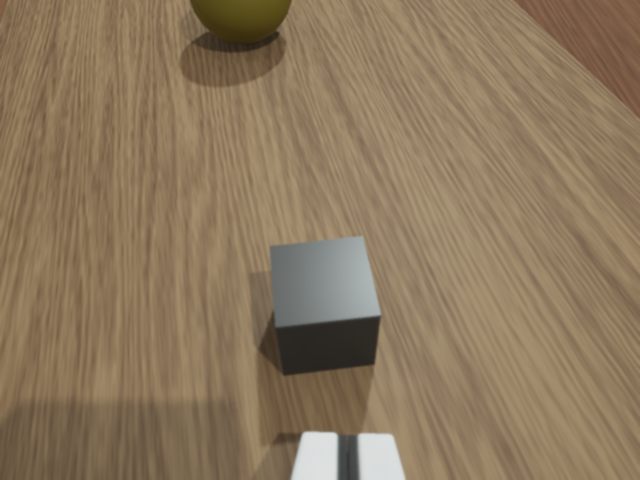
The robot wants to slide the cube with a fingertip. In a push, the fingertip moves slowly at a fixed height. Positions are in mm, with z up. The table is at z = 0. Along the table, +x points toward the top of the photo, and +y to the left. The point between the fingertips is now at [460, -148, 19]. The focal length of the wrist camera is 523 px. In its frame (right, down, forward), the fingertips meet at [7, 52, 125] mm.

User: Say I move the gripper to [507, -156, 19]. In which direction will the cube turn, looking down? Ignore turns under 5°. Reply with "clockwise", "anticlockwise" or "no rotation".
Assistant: anticlockwise

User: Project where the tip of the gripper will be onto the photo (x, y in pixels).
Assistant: [367, 296]
